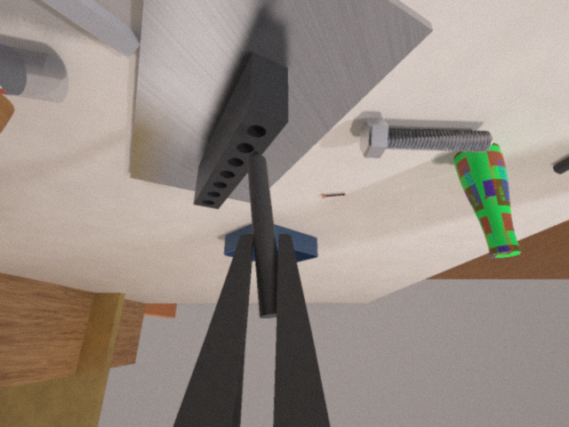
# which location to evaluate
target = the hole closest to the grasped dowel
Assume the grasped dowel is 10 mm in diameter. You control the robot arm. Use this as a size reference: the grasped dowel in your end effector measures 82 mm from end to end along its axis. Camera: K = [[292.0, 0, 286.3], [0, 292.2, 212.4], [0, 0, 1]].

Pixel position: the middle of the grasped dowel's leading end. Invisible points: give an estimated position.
[255, 152]

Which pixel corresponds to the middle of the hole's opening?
[256, 131]

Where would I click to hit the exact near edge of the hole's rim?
[257, 125]

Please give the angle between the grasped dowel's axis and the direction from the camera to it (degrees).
50

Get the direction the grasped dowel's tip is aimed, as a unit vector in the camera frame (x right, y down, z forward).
[-0.13, -0.88, 0.46]

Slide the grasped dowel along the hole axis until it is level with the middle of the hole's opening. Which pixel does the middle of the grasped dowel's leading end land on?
[256, 131]

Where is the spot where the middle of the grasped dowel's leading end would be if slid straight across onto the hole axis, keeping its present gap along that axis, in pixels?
[255, 152]

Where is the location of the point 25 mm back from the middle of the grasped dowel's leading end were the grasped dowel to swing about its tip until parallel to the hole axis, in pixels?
[253, 195]

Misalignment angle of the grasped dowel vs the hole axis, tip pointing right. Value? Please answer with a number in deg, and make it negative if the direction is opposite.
-7

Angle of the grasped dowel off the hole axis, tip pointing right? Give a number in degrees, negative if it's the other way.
-7

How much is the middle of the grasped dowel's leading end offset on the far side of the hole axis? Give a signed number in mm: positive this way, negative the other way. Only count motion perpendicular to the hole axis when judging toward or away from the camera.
0

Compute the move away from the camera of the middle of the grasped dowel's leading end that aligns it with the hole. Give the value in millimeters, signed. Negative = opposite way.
0

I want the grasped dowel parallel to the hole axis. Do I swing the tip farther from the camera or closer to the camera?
Closer

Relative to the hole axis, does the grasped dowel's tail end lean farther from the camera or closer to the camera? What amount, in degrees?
6° closer

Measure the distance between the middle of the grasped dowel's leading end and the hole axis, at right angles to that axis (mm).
0
